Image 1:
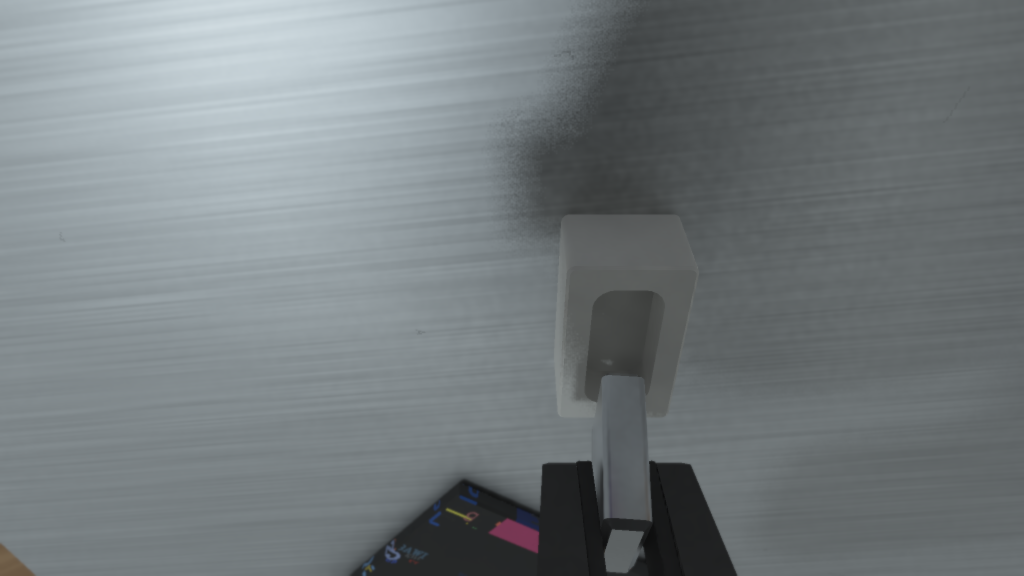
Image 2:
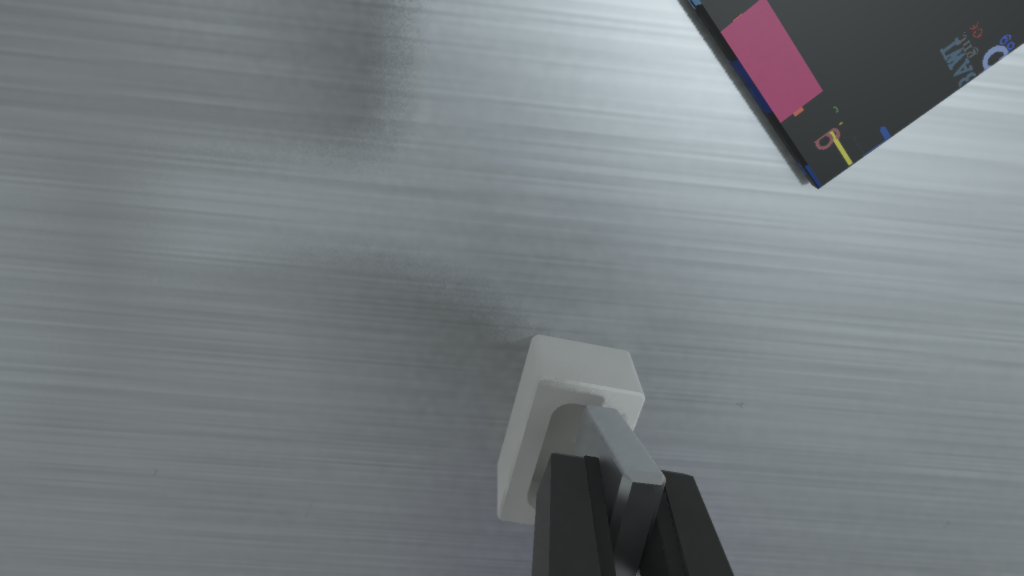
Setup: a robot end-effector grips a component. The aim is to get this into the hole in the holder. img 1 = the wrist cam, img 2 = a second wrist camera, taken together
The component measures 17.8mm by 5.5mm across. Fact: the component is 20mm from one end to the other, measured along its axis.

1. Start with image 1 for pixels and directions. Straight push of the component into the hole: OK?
No. Swing the component's rear end 7° right and 12° to the near side, pivoting on its leading end. Move the component 2.1 mm right and 4.8 mm to the near side. Then guide it straight in.
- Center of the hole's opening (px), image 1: [622, 350]
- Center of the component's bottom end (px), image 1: [615, 403]
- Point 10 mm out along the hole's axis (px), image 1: [632, 404]
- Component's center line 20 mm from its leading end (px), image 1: [619, 549]
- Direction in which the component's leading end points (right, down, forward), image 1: [0.07, -0.78, 0.62]
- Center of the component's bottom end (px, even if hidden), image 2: [587, 459]
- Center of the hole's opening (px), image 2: [568, 461]
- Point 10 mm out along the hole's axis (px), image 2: [575, 507]
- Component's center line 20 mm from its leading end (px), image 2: [629, 540]
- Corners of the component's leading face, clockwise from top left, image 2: [587, 408], [611, 411], [586, 507], [564, 505]
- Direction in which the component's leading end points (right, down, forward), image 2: [-0.15, -0.24, 0.96]
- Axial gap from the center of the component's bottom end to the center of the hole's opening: 5.1 mm
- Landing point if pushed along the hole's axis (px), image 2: [583, 437]
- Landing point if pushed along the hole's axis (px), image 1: [611, 376]
